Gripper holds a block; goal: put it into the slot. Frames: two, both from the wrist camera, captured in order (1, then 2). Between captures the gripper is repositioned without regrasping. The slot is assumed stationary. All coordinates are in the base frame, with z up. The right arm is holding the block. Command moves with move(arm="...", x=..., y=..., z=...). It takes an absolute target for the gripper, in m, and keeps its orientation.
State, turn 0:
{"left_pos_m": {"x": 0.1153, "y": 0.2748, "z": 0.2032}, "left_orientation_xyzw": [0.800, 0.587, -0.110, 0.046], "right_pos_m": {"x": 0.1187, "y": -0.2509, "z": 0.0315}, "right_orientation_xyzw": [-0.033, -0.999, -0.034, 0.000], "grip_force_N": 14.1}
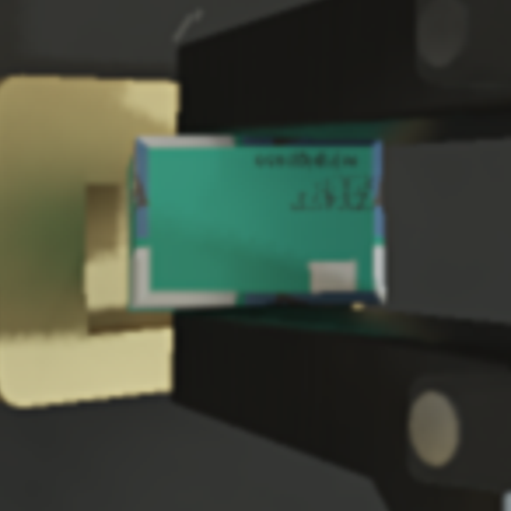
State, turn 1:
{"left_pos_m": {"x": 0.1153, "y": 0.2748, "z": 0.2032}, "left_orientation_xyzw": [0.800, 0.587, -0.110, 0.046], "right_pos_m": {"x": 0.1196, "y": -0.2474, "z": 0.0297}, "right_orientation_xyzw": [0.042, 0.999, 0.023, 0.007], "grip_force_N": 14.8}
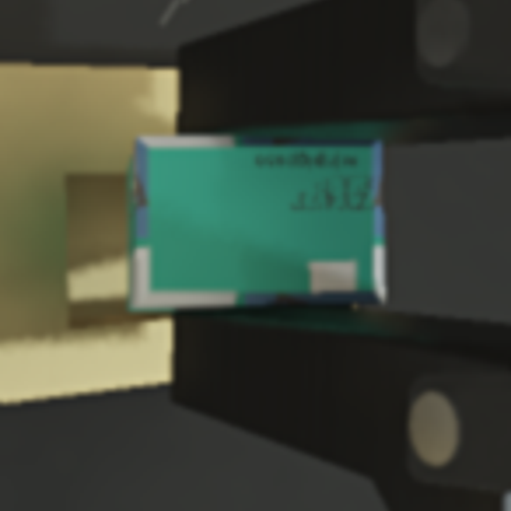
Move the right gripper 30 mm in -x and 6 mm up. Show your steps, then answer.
Now at {"x": 0.1196, "y": -0.2474, "z": 0.0297}
Move by {"x": -0.0300, "y": 0.0000, "z": 0.0060}
x: 0.1196 - 0.0300 = 0.0896
y: -0.2474 + 0.0000 = -0.2474
z: 0.0297 + 0.0060 = 0.0357
Answer: move(arm="right", x=0.0896, y=-0.2474, z=0.0357)

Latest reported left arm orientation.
[0.800, 0.587, -0.110, 0.046]
